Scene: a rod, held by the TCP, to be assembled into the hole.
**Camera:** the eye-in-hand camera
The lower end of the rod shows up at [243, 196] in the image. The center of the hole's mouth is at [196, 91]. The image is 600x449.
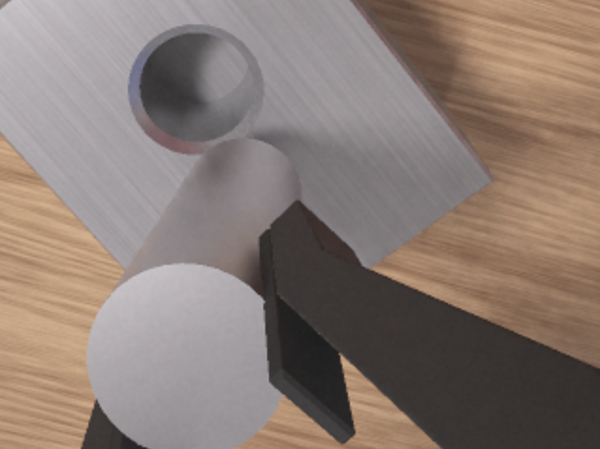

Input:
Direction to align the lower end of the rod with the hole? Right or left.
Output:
Left

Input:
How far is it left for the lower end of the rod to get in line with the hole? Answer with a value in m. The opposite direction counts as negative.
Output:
0.0088

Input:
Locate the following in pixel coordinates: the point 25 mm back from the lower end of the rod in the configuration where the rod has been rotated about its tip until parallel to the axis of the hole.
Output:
[246, 254]

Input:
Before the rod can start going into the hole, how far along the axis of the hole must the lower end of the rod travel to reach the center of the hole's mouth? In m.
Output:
0.0178 m

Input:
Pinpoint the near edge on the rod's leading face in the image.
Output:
[245, 138]

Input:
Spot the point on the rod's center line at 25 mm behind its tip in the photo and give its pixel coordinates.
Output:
[232, 229]

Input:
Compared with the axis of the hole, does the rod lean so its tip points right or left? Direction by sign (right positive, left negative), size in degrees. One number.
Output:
5.1

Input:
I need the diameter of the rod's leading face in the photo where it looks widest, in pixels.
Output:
118

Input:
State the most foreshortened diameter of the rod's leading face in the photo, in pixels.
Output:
114

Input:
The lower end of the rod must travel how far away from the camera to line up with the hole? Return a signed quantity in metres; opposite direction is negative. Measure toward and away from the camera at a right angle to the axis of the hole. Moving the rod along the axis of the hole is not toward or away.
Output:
-0.0140

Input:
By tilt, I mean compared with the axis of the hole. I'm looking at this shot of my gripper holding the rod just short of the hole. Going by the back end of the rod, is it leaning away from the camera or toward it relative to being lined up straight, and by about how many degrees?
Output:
Toward the camera, 9.2°

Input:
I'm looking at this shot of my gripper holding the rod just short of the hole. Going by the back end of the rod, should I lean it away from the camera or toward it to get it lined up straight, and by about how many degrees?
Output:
Away from the camera, 9.2°

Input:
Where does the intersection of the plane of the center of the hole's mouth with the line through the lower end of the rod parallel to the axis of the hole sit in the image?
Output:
[241, 162]

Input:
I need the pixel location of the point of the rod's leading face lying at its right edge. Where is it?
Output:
[302, 198]

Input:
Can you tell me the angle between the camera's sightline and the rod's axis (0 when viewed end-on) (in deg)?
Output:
12.4

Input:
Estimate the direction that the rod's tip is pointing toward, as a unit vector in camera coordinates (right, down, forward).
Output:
[0.09, -0.15, 0.99]
